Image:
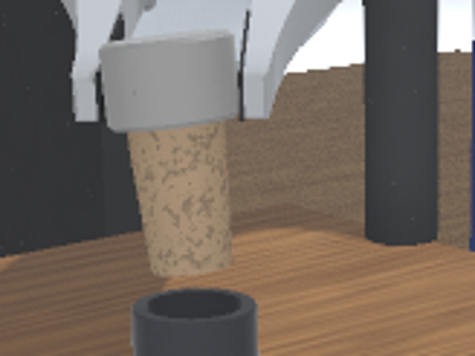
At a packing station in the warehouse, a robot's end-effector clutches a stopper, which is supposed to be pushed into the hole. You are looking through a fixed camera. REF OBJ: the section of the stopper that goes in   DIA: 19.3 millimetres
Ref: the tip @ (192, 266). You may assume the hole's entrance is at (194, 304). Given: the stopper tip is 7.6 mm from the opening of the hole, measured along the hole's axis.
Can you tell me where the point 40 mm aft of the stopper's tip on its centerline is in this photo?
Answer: (169, 70)
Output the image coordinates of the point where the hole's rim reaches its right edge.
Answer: (243, 303)
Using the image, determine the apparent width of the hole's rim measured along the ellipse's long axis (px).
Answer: 98 px
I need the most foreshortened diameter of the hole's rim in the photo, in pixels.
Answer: 28 px
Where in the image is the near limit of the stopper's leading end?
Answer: (192, 275)
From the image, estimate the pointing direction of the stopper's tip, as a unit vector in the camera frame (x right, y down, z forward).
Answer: [0.12, 0.98, 0.18]
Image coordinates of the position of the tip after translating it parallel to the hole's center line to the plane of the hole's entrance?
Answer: (193, 303)
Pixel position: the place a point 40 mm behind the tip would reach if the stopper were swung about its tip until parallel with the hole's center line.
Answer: (185, 70)
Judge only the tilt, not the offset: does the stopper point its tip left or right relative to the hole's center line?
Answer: right
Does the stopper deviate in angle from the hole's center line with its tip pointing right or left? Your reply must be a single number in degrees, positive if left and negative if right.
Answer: -5
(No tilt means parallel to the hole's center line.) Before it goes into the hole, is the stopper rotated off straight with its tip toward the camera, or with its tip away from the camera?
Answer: It's rotated with its tip toward the camera.
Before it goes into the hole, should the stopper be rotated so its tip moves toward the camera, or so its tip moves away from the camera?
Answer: It should be rotated so its tip moves away from the camera.
